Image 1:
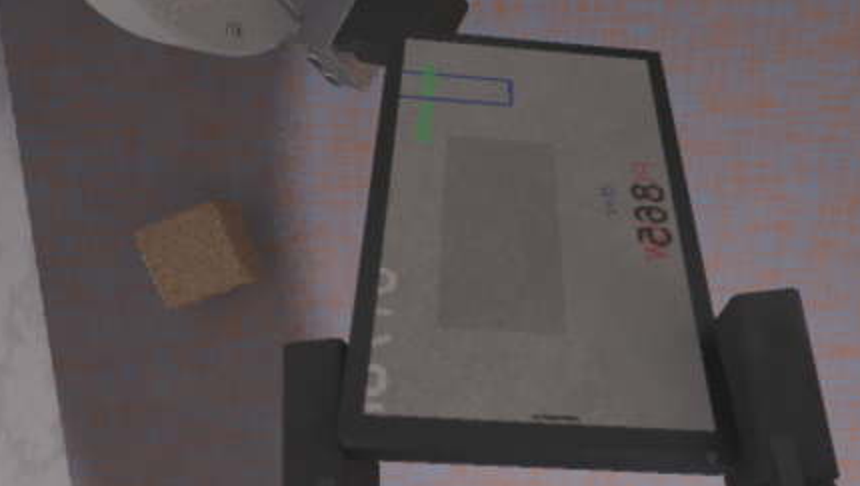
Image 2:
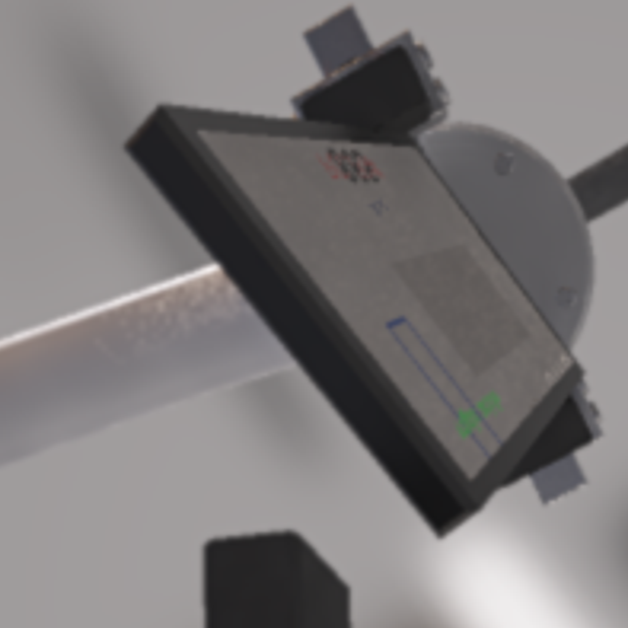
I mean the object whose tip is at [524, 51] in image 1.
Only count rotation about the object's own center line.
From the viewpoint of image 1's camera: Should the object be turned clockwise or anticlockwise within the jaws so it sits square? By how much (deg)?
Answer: anticlockwise, 12°

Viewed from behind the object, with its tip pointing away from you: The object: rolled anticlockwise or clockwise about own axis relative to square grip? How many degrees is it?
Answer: clockwise, 12°

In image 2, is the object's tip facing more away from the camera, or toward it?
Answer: toward

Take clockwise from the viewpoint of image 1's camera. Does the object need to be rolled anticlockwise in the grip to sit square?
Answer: yes
